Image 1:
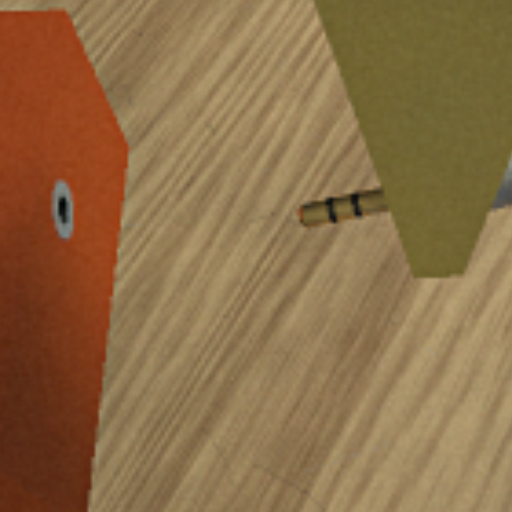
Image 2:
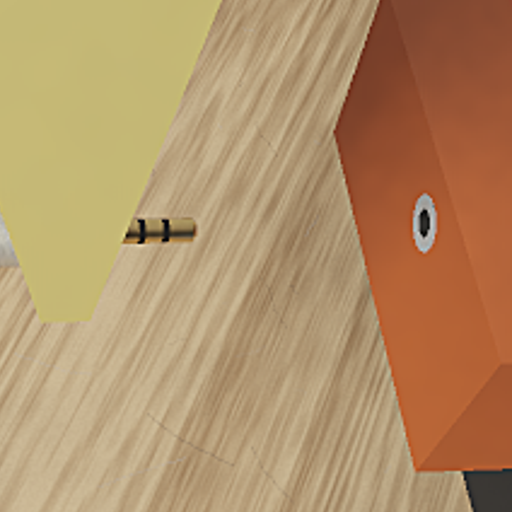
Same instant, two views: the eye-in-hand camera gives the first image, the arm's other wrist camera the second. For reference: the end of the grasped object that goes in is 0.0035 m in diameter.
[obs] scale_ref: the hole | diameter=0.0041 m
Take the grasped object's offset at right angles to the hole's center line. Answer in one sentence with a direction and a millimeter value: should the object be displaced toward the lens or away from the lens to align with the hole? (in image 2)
It should be displaced 2 mm toward the lens.

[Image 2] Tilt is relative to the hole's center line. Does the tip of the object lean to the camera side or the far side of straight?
It leans to the far side, by 11°.
